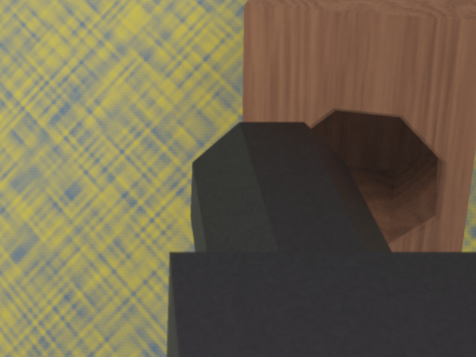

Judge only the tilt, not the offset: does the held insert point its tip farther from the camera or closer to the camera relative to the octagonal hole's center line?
Farther
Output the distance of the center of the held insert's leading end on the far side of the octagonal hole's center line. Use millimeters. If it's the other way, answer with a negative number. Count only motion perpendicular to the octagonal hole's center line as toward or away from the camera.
-4.0
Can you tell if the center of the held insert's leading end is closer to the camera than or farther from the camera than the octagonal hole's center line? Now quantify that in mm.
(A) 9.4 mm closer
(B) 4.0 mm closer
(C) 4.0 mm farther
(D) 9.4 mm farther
B
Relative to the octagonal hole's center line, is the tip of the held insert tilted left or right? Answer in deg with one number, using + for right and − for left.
-20
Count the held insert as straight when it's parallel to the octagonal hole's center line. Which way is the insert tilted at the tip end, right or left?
Left
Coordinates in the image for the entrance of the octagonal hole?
(361, 180)
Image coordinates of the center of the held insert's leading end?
(266, 189)
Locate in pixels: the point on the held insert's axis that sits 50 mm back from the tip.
(315, 344)
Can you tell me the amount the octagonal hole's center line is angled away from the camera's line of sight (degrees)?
30°
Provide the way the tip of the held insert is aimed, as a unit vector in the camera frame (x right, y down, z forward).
[0.00, -0.38, 0.92]
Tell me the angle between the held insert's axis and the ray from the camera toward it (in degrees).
32°
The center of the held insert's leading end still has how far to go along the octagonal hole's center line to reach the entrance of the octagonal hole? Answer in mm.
23.1 mm
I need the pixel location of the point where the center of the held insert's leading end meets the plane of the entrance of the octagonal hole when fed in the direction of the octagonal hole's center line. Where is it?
(284, 143)
